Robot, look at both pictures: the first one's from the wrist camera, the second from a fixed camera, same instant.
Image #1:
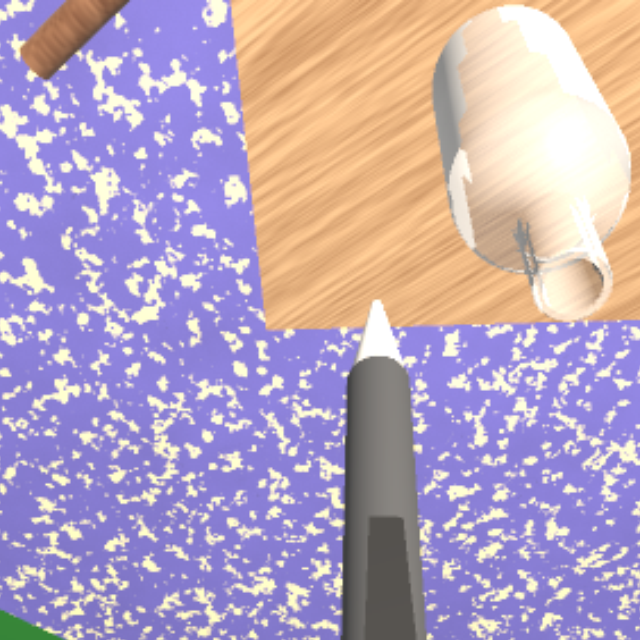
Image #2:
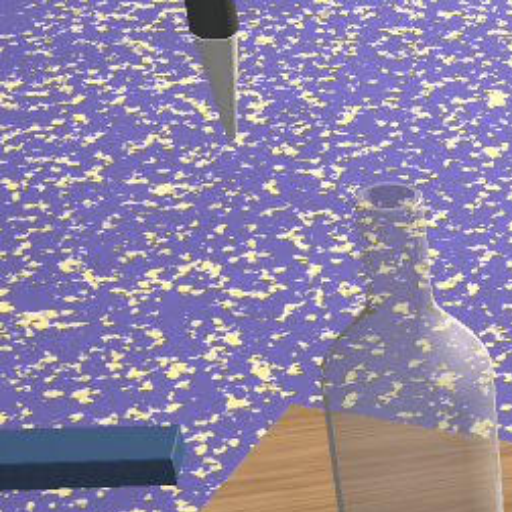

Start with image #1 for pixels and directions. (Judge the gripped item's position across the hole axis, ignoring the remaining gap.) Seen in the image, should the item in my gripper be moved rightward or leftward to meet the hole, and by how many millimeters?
Rightward, 38.2 mm
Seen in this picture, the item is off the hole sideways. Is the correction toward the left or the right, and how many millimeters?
Toward the right, 38.2 mm
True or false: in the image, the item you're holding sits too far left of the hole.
True
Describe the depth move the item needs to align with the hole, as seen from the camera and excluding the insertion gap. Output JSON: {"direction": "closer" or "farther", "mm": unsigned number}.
{"direction": "farther", "mm": 9.5}
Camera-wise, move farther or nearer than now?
Farther
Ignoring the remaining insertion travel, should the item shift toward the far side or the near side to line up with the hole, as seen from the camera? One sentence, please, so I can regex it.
It should shift toward the far side.
